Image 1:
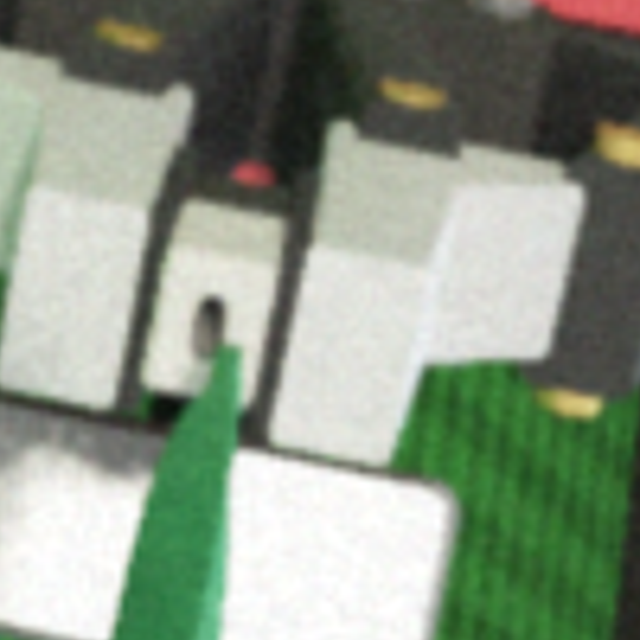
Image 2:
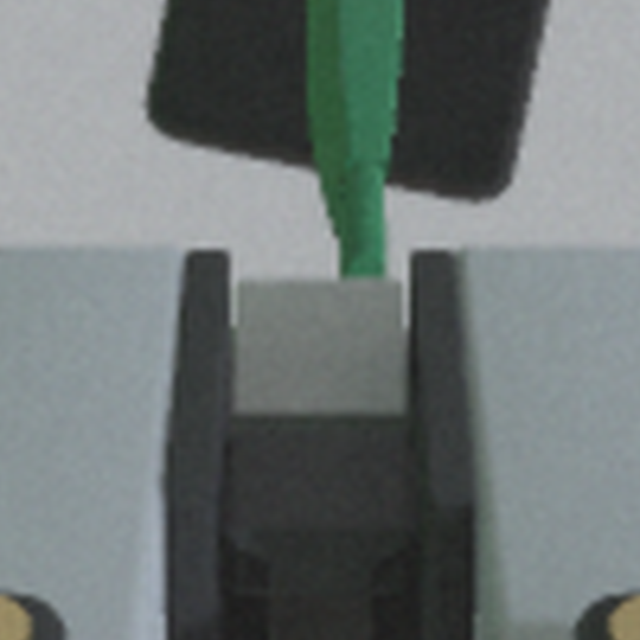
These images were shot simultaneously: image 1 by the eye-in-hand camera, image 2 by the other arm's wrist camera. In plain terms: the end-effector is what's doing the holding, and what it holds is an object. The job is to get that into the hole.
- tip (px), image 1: [229, 372]
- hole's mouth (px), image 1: [208, 328]
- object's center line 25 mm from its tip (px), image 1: [204, 483]
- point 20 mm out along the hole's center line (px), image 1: [185, 419]
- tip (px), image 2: [363, 295]
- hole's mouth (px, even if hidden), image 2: [320, 377]
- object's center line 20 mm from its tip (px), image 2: [358, 146]
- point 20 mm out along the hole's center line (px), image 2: [320, 198]
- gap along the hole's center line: 0.8 cm
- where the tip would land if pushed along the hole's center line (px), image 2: [365, 374]
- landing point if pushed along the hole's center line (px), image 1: [237, 336]
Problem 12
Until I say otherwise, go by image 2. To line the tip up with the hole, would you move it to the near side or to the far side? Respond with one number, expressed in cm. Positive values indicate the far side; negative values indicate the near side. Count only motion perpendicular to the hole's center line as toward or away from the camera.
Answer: 0.0
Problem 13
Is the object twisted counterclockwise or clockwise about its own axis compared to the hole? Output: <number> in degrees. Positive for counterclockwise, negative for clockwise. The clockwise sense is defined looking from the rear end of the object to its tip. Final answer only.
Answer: 10
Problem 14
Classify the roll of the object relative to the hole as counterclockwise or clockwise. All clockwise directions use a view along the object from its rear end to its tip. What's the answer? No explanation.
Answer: counterclockwise
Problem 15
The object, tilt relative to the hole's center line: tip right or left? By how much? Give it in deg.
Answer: 0 degrees
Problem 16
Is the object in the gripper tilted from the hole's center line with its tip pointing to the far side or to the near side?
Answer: near side
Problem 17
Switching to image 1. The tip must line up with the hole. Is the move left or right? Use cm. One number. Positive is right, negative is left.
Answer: -0.2
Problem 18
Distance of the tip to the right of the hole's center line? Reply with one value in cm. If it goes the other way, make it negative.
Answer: 0.2
